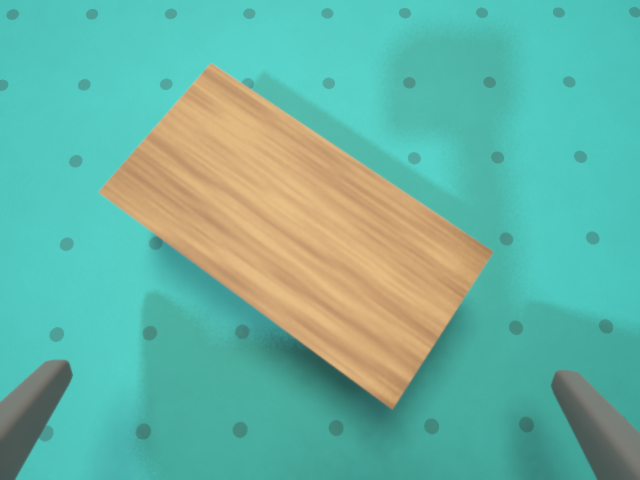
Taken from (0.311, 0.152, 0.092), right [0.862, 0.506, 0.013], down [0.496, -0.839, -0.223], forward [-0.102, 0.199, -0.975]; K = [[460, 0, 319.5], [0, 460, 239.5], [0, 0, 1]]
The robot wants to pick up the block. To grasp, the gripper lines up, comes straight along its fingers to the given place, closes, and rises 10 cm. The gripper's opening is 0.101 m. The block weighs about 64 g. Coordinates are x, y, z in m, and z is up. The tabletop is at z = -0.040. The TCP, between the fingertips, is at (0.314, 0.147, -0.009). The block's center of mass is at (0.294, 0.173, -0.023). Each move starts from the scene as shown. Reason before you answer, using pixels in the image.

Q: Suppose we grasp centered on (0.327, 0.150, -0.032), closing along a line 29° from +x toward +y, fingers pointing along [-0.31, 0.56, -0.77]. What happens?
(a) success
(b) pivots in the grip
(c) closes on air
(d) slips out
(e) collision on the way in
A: Open fingertips: (164, 381) and (557, 389)
Their height above the table: 0.008 m
Way in: clear.
The fingers overlap it by 0.006 m from their tips.
They meet a corner or a slope.
That's too steep for friction to hold.
Answer: d

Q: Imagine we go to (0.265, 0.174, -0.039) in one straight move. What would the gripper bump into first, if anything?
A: Path of the gripper's tip: (313, 374) to (215, 198)
Height above the table: 0.031 m to 0.001 m
After 0.031 m, a finger hits the block at (461, 271).
Answer: The block
